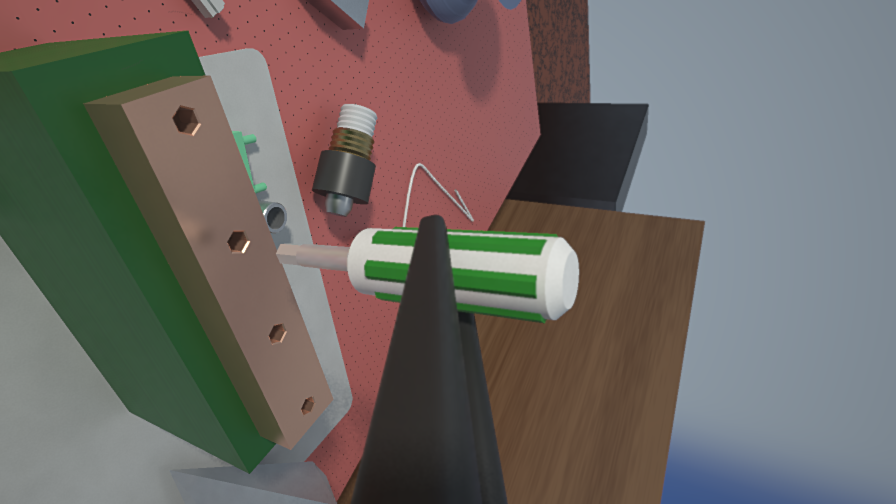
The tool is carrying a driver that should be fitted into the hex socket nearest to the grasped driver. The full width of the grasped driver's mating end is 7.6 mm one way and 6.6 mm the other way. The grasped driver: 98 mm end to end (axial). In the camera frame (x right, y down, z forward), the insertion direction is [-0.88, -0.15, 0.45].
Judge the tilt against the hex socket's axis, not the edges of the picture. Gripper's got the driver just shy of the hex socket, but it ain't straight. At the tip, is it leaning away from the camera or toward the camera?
Away
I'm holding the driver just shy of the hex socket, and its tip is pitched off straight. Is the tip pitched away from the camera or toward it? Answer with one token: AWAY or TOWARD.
AWAY
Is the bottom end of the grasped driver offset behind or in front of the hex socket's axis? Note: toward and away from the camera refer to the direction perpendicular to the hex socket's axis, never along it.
behind
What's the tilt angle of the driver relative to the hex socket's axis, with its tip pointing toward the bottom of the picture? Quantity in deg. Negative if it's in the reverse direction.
5
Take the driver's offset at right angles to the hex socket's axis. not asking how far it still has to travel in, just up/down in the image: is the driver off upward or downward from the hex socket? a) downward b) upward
a
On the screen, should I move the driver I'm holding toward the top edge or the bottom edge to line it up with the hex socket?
top
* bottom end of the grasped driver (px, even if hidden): x=283, y=253
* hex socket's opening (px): x=238, y=241
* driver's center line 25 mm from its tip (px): x=339, y=258
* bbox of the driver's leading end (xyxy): [276, 244, 290, 261]
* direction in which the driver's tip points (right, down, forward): [-0.87, -0.06, 0.50]
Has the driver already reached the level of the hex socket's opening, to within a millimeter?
no
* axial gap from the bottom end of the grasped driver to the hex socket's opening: 20.6 mm
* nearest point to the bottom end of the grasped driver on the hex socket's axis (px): x=280, y=250
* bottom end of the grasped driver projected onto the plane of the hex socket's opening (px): x=242, y=244
